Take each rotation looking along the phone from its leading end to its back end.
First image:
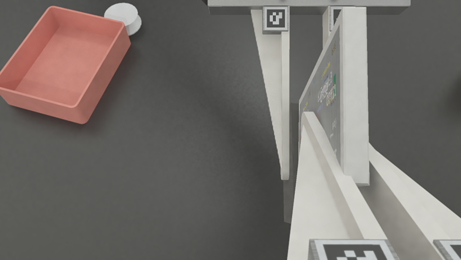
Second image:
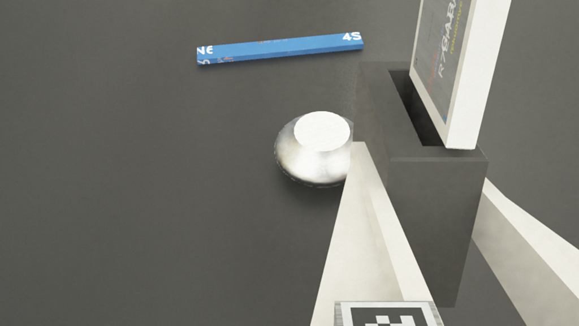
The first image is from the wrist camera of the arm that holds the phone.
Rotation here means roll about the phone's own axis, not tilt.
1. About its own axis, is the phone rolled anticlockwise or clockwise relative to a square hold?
anticlockwise

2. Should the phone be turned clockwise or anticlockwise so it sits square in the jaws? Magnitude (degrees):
clockwise, 2°
